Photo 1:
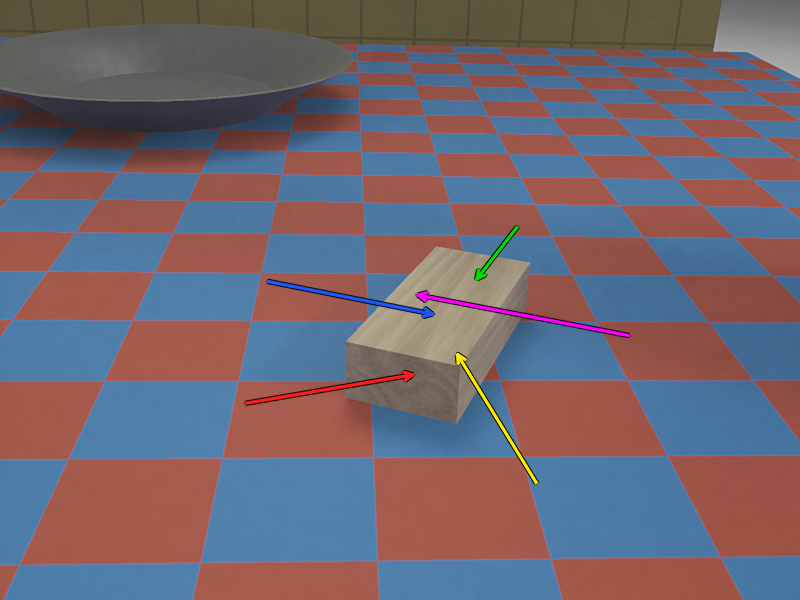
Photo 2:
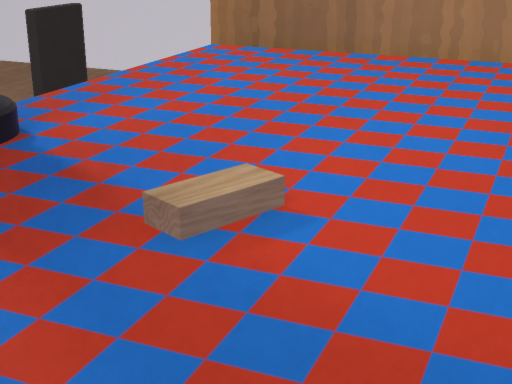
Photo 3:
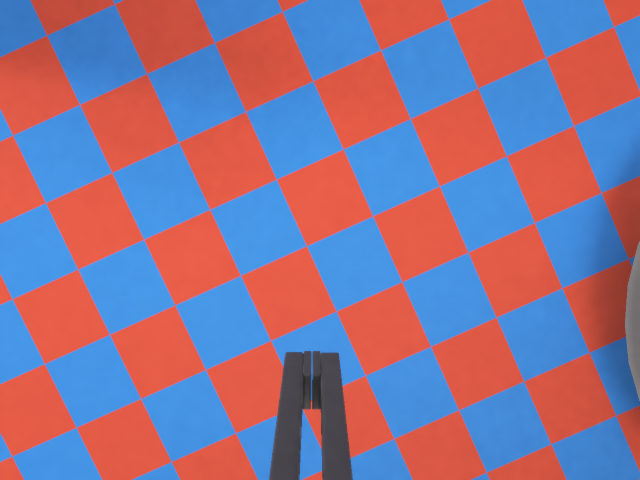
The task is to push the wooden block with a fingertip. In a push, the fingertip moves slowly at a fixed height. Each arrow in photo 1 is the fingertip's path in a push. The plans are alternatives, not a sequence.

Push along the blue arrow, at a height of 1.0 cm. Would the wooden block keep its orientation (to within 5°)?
Yes

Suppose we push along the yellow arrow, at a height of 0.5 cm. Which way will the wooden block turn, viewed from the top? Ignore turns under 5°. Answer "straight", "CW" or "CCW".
CW

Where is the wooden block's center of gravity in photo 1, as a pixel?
(445, 324)
